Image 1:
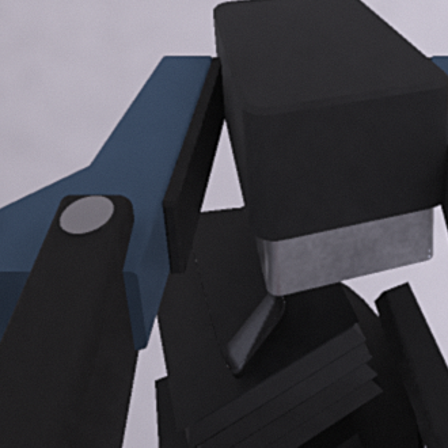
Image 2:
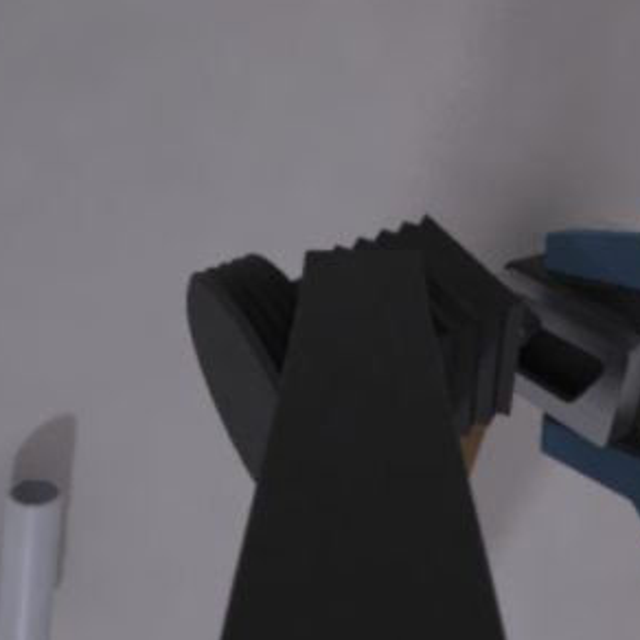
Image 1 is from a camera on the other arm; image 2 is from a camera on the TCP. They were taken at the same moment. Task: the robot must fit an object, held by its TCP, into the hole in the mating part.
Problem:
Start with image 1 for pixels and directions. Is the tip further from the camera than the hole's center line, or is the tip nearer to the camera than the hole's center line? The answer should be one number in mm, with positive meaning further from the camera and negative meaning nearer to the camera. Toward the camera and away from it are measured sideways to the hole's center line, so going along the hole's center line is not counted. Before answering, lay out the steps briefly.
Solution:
Image 1: tip at (229, 258), hole at (316, 186)
Image 2: tip at (498, 301), hole at (541, 357)
Let g be the gap along the axis, d the offset away from image 1's camera, and s the offset to the right in image 1
s ≈ -13.7 mm
In image 1 it looks 9.7 mm out along the axis: 0.82 g - 0.57 d - 0.05 s = 9.7
In image 2 it looks 3.6 mm out along the axis: 0.66 g + 0.61 d + 0.43 s = 3.6
Solving: g = 12.4 mm, d = 2.1 mm
Answer: 2.1
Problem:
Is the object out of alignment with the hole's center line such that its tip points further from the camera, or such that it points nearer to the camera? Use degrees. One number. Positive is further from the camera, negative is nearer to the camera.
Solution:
-13
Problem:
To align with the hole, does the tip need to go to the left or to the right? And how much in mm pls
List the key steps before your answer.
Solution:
Tip at (229, 258), hole at (316, 186)
Gap along the axis ≈ 12.4 mm
Pushed straight in, it lands at (223, 187)
Its miss has a component of 93.2 px to the left
Scale that way ≈ 6.81 px/mm
Offset = 93.2 / 6.81 = 13.7 mm
Answer: right, 13.7 mm
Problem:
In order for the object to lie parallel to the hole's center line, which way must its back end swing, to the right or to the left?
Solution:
left
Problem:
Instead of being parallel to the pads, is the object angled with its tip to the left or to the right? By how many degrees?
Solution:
left, 5°
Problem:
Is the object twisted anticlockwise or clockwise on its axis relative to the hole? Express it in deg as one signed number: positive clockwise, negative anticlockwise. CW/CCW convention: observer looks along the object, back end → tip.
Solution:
7
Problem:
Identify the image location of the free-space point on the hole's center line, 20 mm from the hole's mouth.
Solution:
(321, 300)
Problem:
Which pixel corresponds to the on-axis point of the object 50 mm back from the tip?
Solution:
(306, 420)
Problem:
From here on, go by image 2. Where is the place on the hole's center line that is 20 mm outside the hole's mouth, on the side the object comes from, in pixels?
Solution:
(473, 382)
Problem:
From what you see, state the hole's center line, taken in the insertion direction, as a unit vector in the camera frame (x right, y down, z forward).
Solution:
[0.75, -0.15, 0.65]
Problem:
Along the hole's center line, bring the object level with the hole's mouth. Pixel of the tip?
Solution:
(539, 288)
